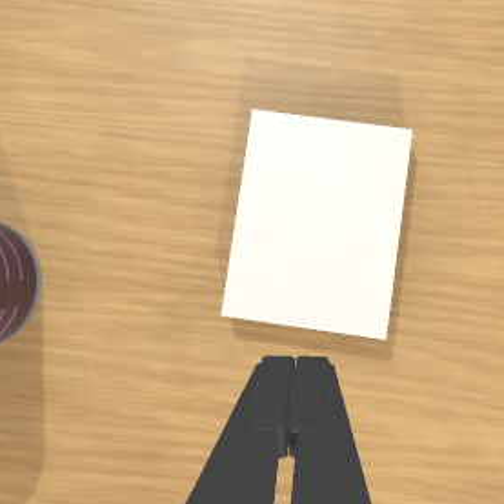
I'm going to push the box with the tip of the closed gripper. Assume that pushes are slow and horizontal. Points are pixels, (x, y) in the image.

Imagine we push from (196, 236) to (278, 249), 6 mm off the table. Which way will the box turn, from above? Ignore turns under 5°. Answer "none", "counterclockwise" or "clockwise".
counterclockwise
